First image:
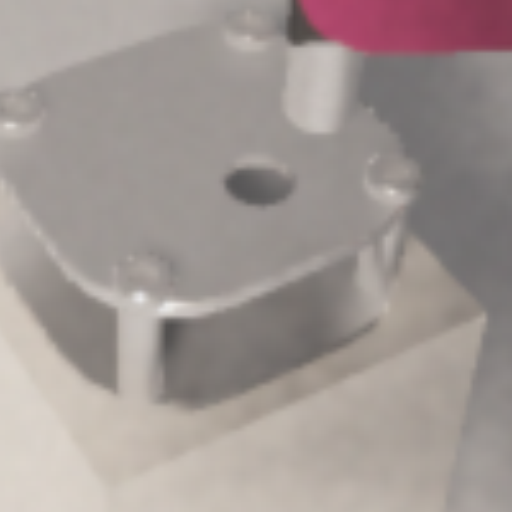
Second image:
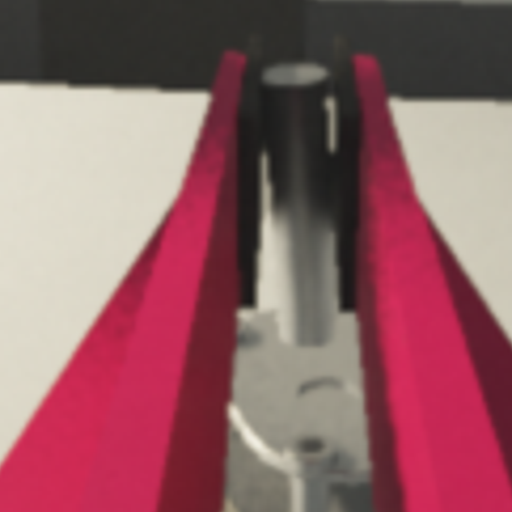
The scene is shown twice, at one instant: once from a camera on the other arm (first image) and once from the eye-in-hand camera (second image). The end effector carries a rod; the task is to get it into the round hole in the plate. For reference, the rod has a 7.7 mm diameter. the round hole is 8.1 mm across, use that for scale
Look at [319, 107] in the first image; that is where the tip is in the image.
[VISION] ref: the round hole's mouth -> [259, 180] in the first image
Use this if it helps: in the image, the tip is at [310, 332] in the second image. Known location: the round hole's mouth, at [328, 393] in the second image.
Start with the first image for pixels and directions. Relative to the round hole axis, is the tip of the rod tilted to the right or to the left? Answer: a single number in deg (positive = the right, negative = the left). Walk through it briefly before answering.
Tip at [319, 107]
10 mm back along its center line: [329, 39]
If it were straight, that would be at [327, 35]
The difference has a component of 2.1 px to the right
At about 9.74 px/mm, that's 2.1 / 9.74 = 0.2 mm
Its top leans asin(0.2 / 10) = 1° that way, so its tip points to the left
=> -1
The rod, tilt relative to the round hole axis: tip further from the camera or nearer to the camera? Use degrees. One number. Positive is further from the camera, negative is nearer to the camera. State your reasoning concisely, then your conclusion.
If it were straight, the rod would be seen about 49° from end-on
It's seen about 45° from end-on
Its top leans 49 - 45 = 4° nearer to the camera, so its tip points further from the camera
=> 4
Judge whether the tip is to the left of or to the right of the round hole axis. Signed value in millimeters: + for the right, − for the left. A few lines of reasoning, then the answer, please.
Tip at [319, 107], round hole at [259, 180]
Gap along the axis ≈ 12.6 mm
Pushed straight in, it lands at [309, 191]
Its miss has a component of 50.9 px to the right
Scale that way ≈ 8.99 px/mm
Offset = 50.9 / 8.99 = 5.7 mm
=> 5.7
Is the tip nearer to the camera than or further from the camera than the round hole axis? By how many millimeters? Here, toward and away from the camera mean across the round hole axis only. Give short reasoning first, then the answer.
The first image: tip at [319, 107], round hole at [259, 180]
The second image: tip at [310, 332], round hole at [328, 393]
Let g be the gap along the axis, d the offset away from the first image's camera, and s the offset to the right in the first image
s ≈ 5.7 mm
In the first image it looks 8.4 mm out along the axis: 0.72 g + 0.69 d - 0.01 s = 8.4
In the second image it looks -2.3 mm across the axis (right is positive): 0.97 d - 0.25 s = -2.3
Solving: g = 12.6 mm, d = -0.9 mm
=> 0.9 mm nearer
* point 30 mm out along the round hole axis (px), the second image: [331, 189]
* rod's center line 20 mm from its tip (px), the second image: [300, 186]
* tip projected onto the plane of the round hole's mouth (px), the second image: [309, 414]
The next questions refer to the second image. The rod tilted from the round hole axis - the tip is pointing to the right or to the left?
right
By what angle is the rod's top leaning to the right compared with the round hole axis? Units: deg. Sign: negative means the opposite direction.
-4
